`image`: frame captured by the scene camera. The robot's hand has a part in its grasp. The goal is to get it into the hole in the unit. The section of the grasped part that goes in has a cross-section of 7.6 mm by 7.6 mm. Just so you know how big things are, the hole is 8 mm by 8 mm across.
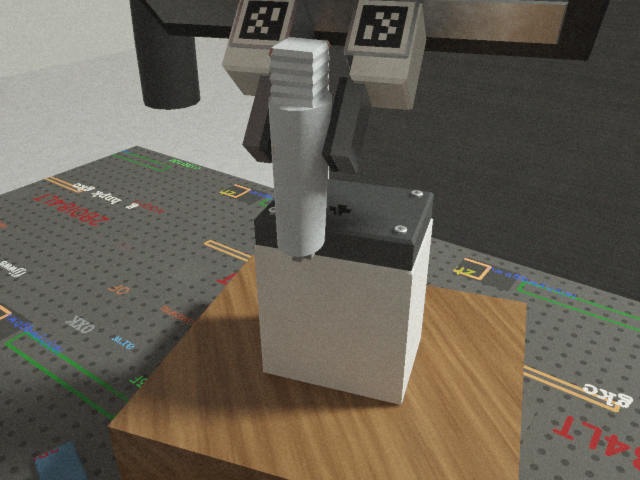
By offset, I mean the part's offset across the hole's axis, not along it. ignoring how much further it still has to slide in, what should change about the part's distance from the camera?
make it farther

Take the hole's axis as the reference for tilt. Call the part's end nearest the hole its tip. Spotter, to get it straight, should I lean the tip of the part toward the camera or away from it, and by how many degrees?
Toward the camera, 2°

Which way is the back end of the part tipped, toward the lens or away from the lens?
Toward the lens

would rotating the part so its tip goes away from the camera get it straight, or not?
no

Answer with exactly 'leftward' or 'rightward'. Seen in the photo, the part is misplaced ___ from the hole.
leftward
